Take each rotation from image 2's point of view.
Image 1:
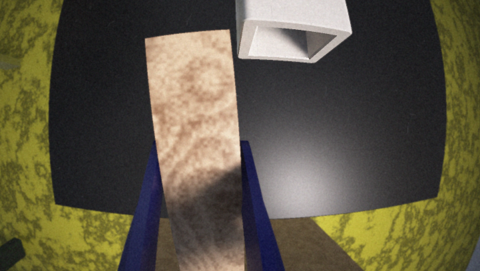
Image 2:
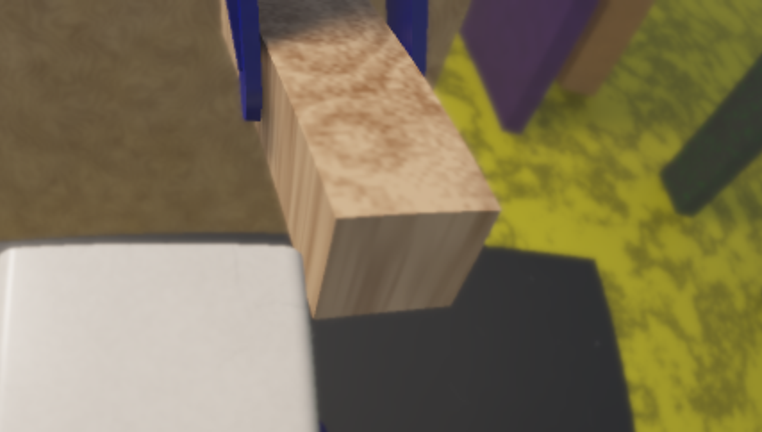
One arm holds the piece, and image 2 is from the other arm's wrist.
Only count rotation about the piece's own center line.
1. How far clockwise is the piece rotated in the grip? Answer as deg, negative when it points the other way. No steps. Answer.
0
